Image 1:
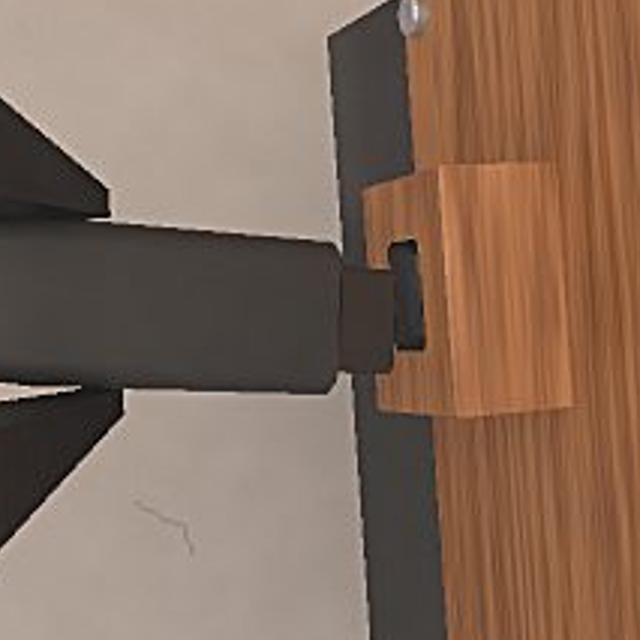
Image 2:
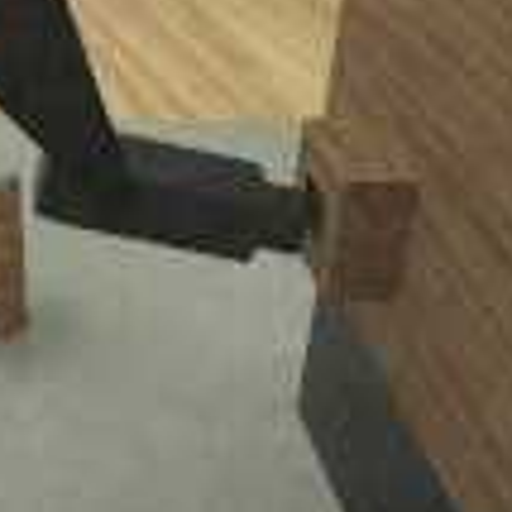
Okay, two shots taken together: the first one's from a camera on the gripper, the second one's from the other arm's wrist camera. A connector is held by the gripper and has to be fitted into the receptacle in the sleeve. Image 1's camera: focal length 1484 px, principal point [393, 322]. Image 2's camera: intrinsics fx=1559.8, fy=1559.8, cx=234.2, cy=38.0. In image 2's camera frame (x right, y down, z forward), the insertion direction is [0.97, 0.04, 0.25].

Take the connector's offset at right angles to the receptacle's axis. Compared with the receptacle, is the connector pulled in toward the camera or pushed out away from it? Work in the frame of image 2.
Pulled in
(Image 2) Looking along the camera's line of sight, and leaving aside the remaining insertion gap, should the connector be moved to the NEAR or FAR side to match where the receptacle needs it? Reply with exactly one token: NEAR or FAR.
FAR
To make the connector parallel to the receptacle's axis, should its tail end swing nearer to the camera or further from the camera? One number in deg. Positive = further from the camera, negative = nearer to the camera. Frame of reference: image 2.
-2
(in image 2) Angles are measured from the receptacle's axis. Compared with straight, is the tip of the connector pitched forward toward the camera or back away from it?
The tip is pitched forward toward the camera.
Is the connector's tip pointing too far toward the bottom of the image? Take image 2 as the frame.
Yes
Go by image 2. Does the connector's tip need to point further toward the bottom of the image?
No
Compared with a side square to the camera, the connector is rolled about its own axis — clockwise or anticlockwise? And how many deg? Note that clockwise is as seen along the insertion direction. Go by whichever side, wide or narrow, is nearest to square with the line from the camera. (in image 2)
Can't tell exactly from this view: probably between 40 degrees clockwise and 5 degrees clockwise. I'd look again from closer, or from another side.
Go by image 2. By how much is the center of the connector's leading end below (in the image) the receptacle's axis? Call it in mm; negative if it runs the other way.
3
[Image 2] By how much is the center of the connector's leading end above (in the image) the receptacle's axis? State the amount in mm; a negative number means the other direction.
-3
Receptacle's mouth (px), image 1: [406, 296]
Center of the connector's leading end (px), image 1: [377, 322]
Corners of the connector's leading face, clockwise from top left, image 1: [361, 271], [398, 269], [393, 374], [357, 372]
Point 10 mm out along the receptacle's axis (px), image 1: [317, 301]
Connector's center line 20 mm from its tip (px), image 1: [204, 312]
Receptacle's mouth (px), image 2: [312, 206]
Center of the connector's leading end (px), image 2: [299, 222]
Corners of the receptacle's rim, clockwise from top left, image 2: [307, 169], [326, 200], [318, 245], [300, 213]
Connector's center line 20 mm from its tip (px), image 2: [186, 198]
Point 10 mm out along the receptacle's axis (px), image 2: [256, 206]
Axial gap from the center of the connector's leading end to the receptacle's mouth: 3 mm
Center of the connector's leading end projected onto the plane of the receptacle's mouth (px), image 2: [315, 222]
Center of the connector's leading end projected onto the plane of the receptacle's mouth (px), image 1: [401, 320]
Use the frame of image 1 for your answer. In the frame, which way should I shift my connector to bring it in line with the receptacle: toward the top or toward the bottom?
top
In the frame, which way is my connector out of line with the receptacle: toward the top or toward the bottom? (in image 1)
bottom
